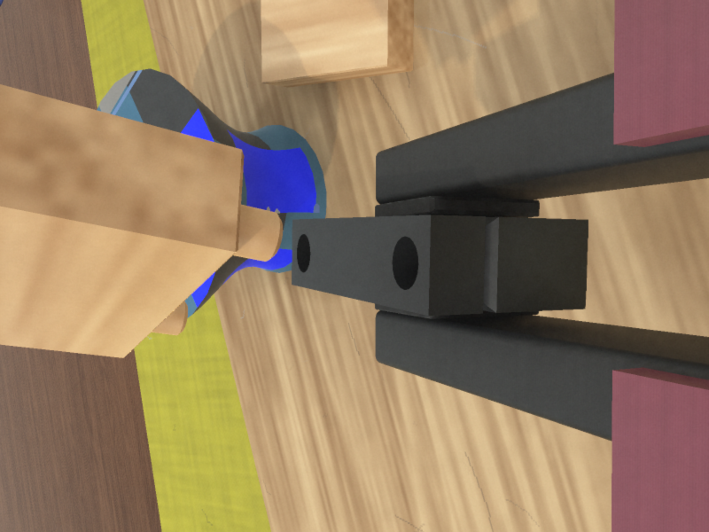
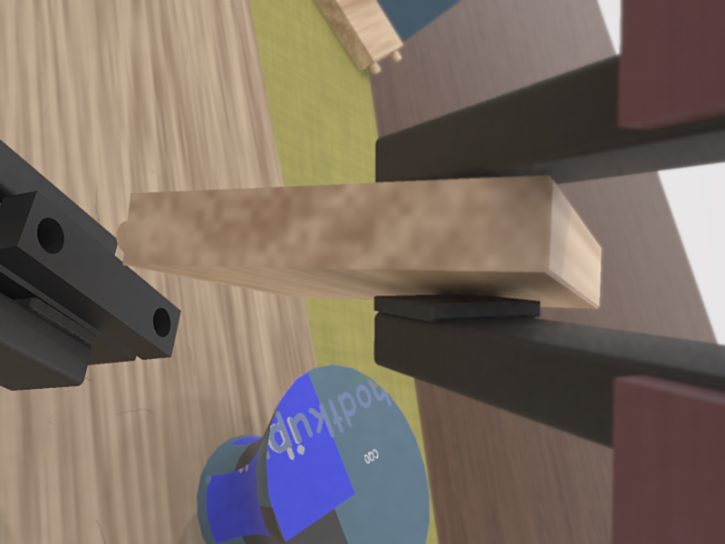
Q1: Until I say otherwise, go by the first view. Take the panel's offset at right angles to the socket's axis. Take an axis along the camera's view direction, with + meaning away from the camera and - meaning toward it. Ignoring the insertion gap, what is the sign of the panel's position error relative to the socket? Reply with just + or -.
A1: -

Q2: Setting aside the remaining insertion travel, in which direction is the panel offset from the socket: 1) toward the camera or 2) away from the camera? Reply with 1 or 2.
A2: 1

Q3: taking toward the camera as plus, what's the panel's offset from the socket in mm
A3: +0.9 mm

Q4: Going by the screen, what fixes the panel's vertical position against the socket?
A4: Bring it higher

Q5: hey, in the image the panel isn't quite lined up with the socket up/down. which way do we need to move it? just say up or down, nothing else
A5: up

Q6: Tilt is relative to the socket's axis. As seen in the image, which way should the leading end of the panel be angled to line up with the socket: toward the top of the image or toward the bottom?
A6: top

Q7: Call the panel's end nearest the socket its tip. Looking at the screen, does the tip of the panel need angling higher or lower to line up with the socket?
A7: Higher

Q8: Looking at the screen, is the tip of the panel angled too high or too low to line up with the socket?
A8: Too low

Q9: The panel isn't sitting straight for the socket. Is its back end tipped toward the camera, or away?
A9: Toward
